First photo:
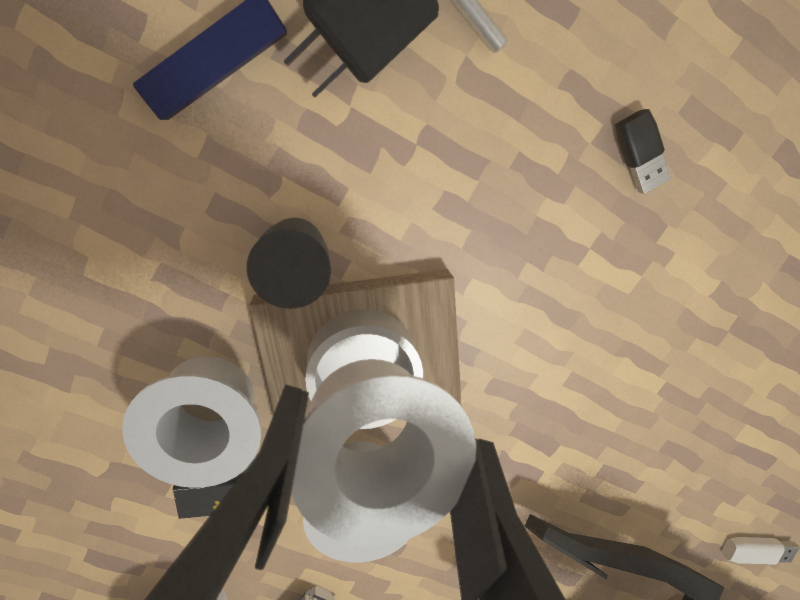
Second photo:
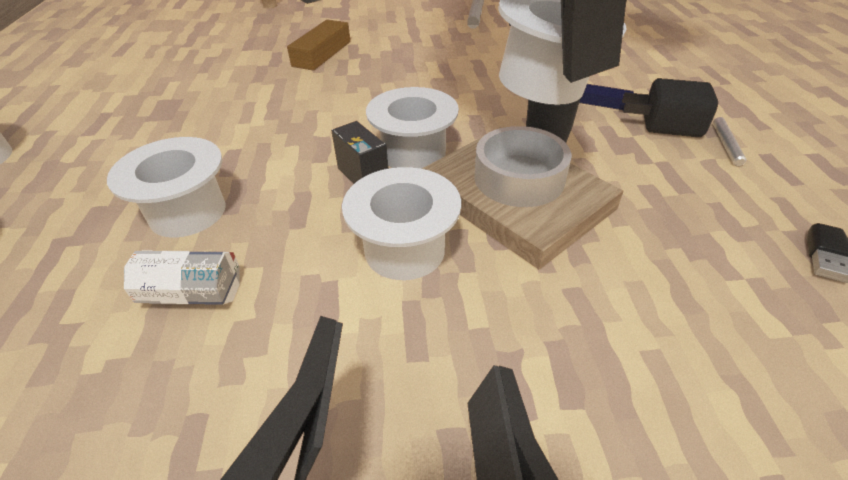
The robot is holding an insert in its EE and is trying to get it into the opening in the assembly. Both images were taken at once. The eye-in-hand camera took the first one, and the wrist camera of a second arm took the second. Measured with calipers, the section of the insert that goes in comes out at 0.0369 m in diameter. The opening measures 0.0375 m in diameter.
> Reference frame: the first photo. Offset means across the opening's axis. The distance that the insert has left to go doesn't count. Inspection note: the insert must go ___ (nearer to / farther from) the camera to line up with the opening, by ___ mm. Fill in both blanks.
Farther from, 5.9 mm
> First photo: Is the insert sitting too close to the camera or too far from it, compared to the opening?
Too close
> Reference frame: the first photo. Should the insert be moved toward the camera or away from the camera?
away from the camera
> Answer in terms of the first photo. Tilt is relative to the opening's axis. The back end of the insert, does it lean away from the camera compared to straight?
No
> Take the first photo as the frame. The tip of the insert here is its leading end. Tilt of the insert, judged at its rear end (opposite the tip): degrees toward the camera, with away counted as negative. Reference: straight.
5°
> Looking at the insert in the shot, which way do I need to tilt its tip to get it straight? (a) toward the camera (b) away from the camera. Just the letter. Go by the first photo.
a
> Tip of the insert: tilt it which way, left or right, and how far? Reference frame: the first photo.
6° to the right
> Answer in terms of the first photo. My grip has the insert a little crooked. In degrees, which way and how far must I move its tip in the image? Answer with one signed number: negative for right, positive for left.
-6°
